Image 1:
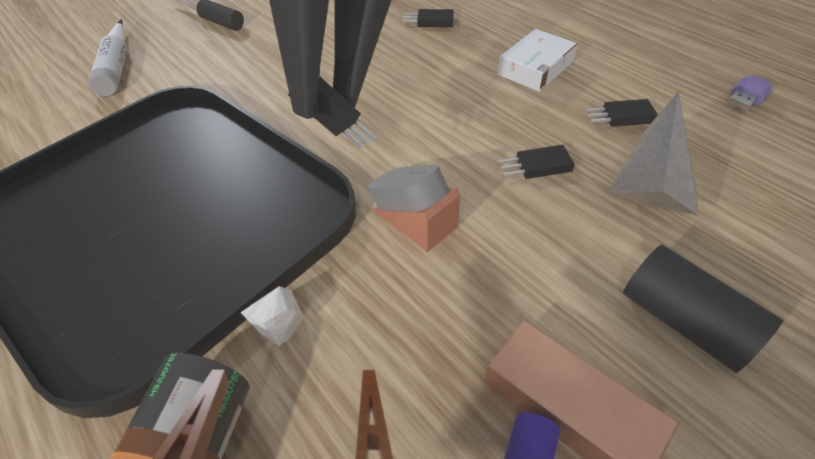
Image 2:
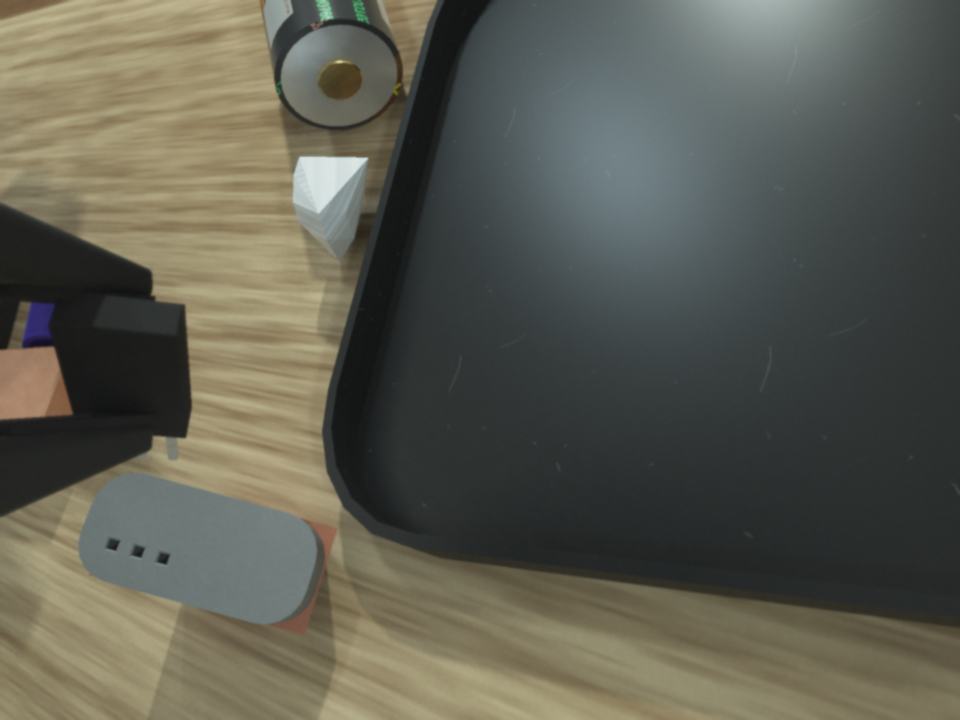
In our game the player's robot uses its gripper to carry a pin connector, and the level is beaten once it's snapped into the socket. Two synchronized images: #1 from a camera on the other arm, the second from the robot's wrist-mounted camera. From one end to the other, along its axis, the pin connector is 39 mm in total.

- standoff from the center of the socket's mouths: 2.42 cm
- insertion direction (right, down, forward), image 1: [0.43, 0.83, 0.35]
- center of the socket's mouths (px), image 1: (419, 171)

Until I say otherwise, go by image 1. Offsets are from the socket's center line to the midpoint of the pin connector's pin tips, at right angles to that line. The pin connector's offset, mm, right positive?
-15.4 mm

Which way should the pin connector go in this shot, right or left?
It should go right.

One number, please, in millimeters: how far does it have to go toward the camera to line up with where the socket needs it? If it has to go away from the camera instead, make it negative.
-5.5 mm

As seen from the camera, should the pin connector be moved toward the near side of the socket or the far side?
far
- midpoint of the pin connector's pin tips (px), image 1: (367, 142)

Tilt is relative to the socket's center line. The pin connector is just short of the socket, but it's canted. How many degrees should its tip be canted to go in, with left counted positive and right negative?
+21°

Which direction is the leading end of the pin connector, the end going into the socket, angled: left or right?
right
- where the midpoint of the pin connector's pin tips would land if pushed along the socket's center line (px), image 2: (182, 475)
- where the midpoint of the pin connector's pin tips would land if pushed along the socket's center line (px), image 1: (391, 189)
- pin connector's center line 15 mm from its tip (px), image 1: (342, 119)

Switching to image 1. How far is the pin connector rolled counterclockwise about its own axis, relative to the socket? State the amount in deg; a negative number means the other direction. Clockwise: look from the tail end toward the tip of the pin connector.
14
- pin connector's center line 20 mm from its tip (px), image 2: (131, 389)
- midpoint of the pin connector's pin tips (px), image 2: (142, 454)
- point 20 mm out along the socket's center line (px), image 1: (401, 133)
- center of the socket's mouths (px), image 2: (137, 551)

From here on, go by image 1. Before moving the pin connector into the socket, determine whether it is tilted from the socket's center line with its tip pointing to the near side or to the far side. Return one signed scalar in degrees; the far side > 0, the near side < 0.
7

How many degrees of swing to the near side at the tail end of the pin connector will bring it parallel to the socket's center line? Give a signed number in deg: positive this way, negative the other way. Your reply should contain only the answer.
-7

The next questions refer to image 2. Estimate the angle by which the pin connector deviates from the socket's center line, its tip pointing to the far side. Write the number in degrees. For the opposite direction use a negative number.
4

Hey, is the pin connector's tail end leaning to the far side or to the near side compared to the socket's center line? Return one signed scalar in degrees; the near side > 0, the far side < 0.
4
